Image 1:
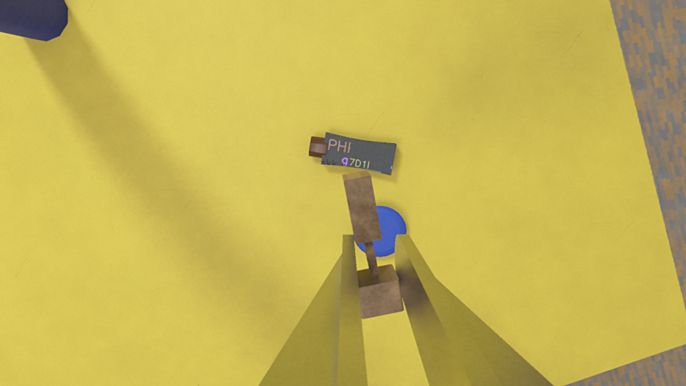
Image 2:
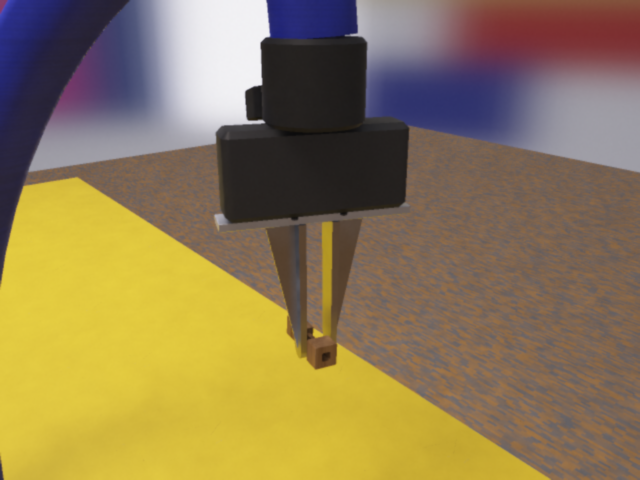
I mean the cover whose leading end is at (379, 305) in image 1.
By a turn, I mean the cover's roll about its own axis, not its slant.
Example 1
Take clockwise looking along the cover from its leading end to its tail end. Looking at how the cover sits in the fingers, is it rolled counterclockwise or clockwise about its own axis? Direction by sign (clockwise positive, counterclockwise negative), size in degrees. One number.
3
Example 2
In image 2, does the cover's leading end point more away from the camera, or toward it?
toward
